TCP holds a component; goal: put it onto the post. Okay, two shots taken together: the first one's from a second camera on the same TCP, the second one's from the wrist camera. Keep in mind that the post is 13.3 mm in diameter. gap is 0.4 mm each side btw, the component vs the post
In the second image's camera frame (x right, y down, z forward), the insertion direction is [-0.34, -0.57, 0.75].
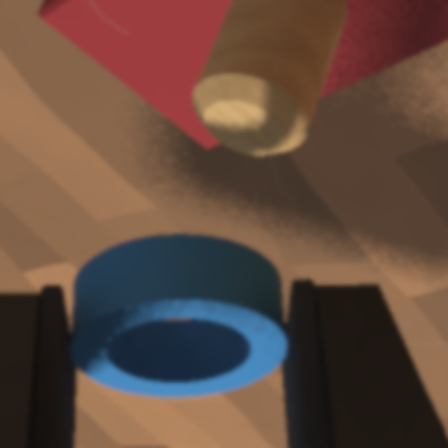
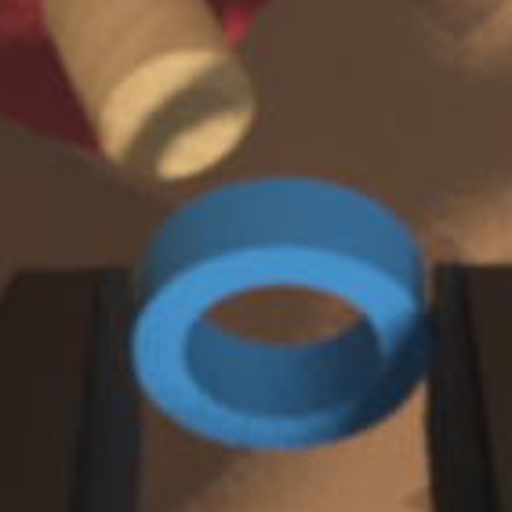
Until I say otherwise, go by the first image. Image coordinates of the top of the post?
(244, 128)
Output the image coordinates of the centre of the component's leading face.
(177, 286)
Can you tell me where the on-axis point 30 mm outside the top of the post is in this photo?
(152, 371)
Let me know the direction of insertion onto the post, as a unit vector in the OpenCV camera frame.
[0.32, -0.76, 0.57]
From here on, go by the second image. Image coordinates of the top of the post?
(185, 131)
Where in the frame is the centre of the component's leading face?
(281, 280)
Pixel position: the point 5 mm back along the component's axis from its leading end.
(281, 330)
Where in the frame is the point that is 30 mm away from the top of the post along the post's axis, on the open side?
(319, 393)
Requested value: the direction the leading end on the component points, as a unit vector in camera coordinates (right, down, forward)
[0.00, -0.62, 0.79]
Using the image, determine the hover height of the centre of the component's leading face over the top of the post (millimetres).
20.0
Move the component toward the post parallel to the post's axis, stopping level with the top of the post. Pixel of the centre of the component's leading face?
(194, 116)
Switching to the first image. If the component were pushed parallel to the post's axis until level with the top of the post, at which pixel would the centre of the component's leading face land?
(236, 133)
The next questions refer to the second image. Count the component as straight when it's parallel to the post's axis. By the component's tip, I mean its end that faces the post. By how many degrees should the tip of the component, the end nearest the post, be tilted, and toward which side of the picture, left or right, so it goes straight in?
19° to the left
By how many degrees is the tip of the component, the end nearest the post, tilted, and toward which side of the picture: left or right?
19° to the right
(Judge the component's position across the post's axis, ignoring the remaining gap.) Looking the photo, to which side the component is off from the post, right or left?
Right
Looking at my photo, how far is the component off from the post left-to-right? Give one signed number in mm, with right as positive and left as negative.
+1.3 mm
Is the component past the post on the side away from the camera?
No
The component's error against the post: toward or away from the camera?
Toward
